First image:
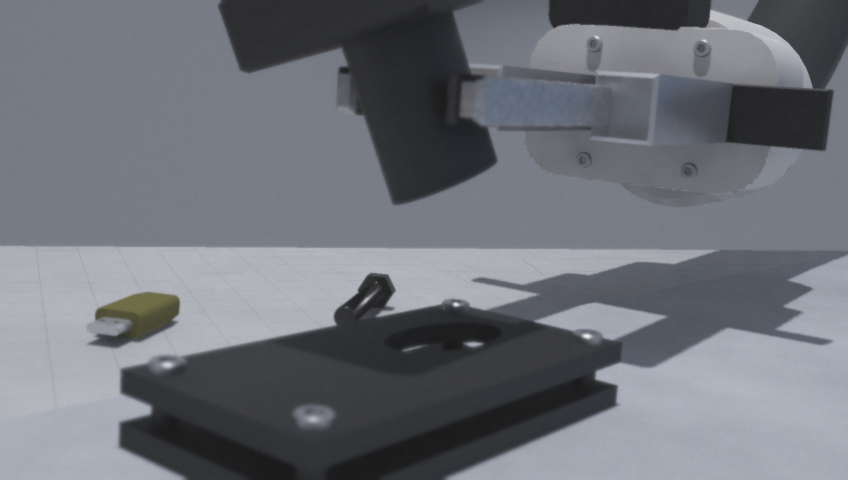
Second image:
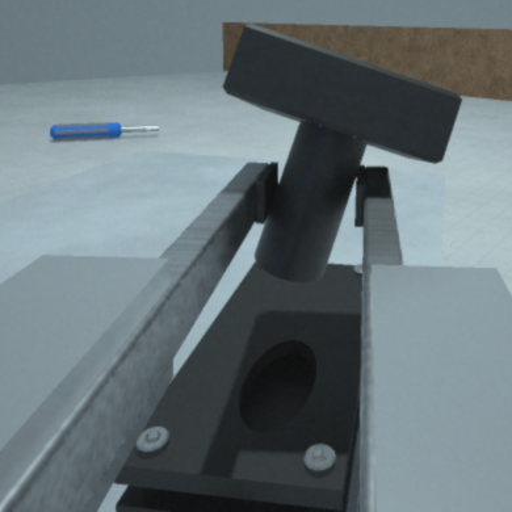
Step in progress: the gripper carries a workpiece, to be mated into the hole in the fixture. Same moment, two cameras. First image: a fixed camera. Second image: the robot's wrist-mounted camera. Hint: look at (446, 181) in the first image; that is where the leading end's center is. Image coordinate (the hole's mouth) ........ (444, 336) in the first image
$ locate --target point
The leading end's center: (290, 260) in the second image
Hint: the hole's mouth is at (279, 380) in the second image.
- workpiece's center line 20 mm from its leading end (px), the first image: (417, 87)
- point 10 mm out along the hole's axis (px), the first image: (448, 289)
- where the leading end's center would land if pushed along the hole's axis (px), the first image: (435, 333)
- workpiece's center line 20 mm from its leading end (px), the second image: (317, 181)
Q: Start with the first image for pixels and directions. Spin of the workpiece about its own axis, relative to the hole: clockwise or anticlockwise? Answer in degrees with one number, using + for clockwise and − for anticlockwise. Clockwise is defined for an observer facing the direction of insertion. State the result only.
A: -5
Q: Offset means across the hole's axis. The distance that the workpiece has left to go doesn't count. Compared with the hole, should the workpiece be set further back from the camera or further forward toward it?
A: Further forward
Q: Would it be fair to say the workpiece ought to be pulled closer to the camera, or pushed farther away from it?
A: pulled
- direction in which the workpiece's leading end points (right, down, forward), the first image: [0.30, 0.94, 0.18]
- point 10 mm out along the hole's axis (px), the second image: (280, 344)
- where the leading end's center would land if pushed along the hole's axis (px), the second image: (290, 381)
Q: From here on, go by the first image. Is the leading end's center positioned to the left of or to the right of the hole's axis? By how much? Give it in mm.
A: left, 2.1 mm
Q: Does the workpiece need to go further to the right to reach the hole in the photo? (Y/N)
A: Y
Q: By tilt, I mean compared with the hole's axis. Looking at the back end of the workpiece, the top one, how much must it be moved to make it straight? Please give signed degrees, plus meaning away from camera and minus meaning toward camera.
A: +3°
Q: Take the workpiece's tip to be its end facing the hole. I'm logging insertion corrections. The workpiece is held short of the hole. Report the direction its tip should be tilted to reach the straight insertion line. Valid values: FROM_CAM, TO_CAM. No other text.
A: TO_CAM
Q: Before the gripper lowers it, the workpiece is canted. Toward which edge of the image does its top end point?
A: Left
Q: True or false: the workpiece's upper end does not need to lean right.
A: false
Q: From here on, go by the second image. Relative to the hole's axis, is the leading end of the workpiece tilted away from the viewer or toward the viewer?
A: toward
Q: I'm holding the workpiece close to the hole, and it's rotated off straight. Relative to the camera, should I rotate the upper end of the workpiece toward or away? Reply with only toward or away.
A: toward
